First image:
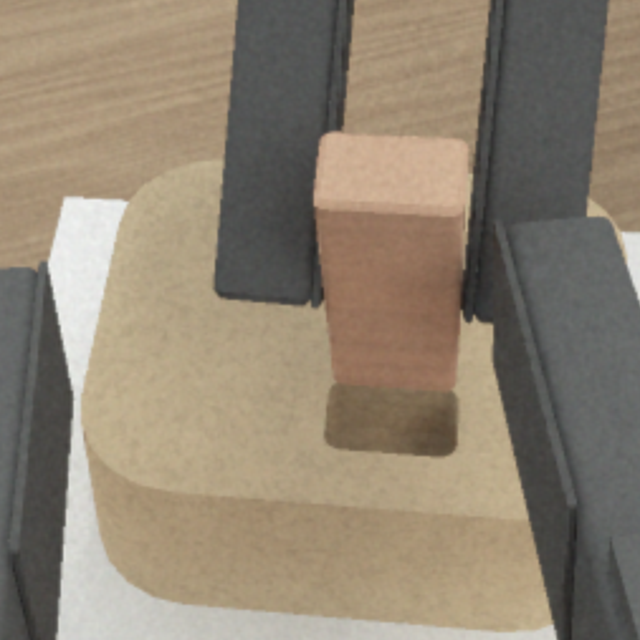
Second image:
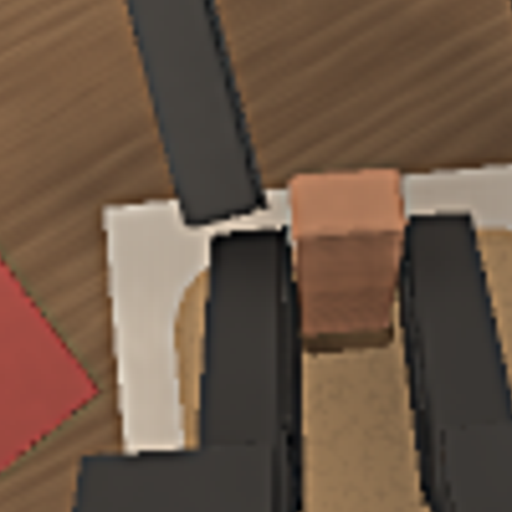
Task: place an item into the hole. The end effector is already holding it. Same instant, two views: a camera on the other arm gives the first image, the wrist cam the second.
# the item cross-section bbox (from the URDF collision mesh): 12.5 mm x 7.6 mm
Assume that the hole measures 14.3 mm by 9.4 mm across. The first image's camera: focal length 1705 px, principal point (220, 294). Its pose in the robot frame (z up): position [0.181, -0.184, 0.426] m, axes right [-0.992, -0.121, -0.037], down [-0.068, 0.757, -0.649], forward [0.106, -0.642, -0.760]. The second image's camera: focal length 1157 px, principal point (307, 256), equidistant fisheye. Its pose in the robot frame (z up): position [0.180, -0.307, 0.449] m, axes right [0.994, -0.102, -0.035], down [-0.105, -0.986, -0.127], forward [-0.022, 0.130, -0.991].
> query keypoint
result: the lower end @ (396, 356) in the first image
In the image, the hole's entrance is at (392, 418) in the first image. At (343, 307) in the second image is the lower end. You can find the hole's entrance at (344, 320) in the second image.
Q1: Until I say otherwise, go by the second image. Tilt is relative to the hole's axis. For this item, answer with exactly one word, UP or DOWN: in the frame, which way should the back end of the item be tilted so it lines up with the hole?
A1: DOWN

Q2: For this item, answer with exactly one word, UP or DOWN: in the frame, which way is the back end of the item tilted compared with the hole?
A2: UP

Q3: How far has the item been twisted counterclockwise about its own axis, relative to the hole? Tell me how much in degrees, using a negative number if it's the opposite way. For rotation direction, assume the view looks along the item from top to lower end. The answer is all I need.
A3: -1

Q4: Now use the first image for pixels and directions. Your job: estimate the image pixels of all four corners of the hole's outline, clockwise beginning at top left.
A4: (329, 379), (459, 389), (457, 458), (322, 448)

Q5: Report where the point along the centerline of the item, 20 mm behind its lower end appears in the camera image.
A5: (393, 265)

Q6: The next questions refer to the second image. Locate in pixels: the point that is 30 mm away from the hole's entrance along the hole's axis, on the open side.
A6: (344, 303)

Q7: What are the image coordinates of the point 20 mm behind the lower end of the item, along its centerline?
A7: (345, 255)

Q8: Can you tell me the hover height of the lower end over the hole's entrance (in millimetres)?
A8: 12.1

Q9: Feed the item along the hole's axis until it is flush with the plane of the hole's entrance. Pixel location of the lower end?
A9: (343, 313)

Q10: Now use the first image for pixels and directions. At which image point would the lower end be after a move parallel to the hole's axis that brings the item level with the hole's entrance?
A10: (391, 425)
